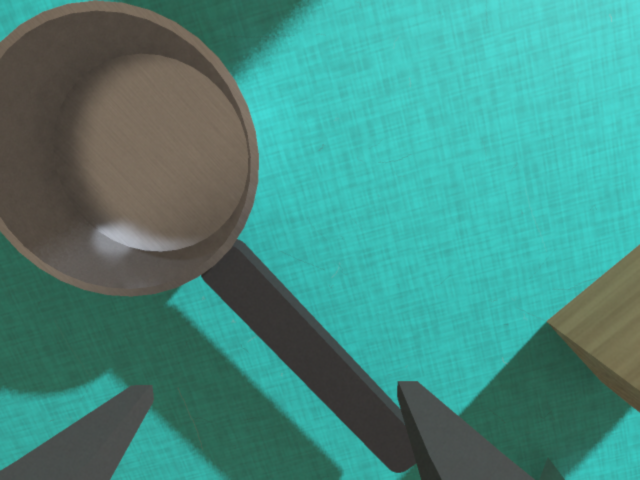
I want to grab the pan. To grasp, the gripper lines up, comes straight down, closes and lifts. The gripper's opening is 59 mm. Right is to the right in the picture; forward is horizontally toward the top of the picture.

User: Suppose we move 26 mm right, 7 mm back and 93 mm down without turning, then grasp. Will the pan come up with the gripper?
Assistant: No

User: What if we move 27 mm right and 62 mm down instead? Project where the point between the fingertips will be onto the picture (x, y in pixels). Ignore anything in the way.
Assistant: [360, 298]
